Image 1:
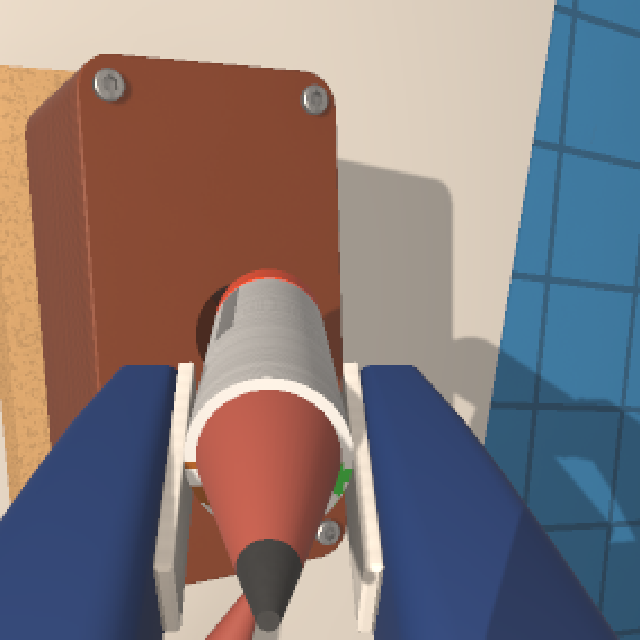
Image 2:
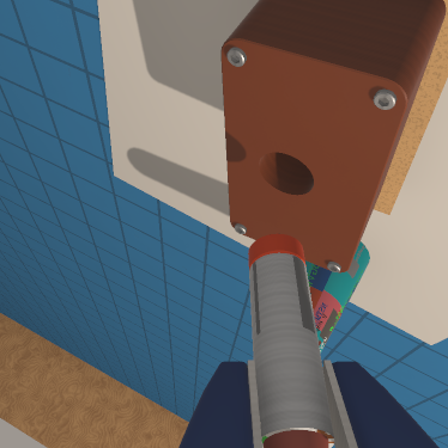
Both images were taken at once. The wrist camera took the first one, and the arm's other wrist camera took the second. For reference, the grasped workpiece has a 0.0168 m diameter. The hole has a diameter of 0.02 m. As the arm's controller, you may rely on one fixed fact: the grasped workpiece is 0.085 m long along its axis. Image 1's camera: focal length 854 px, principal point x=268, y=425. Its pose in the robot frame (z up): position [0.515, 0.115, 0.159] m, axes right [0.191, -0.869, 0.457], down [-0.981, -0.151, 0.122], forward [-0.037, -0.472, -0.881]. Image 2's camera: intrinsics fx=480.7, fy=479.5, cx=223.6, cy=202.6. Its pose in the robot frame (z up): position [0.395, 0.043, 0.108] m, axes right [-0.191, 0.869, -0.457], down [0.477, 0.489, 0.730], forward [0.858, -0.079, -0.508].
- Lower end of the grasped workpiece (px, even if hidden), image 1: x=268, y=319
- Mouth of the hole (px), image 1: x=243, y=334
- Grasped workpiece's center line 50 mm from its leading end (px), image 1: x=268, y=432
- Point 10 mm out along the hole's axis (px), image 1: x=267, y=335
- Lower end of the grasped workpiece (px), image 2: x=275, y=250
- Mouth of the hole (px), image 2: x=285, y=174
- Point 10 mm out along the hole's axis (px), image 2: x=273, y=195
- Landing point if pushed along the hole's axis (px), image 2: x=307, y=189
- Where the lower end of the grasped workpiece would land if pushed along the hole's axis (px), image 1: x=204, y=318

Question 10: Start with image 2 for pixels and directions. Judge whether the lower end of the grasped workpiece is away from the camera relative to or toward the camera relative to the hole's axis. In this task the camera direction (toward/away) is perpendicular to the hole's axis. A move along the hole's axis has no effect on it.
Away

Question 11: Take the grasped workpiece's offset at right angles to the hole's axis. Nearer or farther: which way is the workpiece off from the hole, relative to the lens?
Farther

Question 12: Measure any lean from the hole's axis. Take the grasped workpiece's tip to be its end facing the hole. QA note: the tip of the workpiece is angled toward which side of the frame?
Left

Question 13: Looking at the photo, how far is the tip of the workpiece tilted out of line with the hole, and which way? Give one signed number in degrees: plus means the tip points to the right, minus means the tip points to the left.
-24°

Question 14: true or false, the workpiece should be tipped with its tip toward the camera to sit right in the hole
true

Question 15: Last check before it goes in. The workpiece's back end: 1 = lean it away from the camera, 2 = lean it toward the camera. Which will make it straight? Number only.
1

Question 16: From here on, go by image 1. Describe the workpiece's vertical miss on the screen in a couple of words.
Too far up

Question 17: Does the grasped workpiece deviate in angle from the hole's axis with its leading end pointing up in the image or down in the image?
Up
